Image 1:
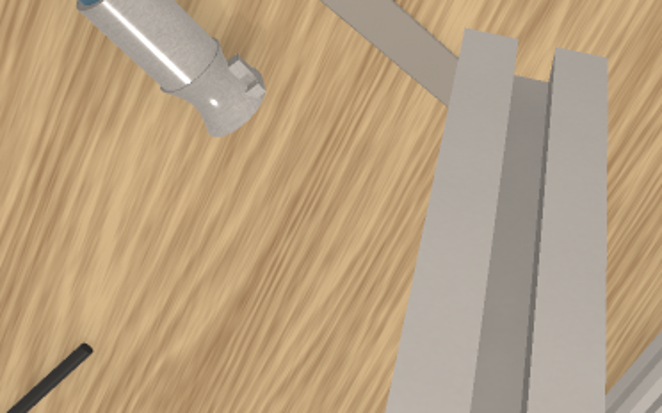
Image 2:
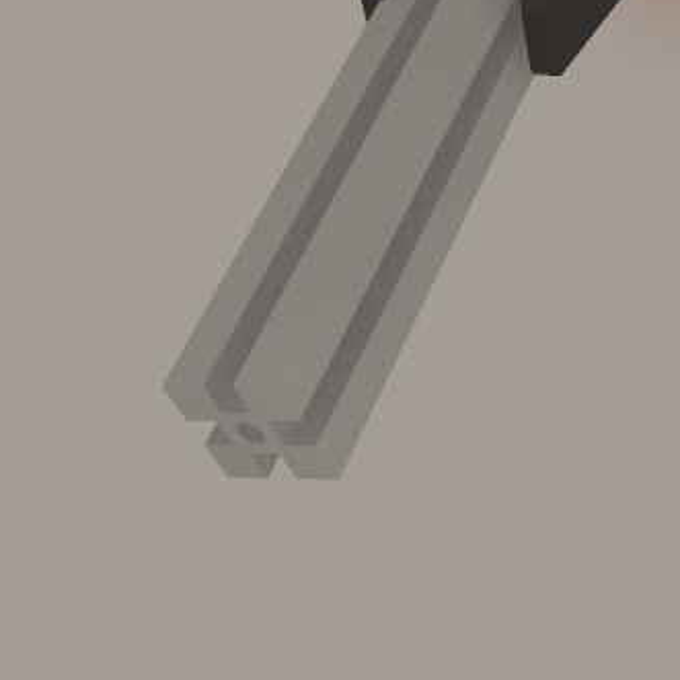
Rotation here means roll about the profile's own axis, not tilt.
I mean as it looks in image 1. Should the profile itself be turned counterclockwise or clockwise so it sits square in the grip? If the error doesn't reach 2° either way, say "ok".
counterclockwise
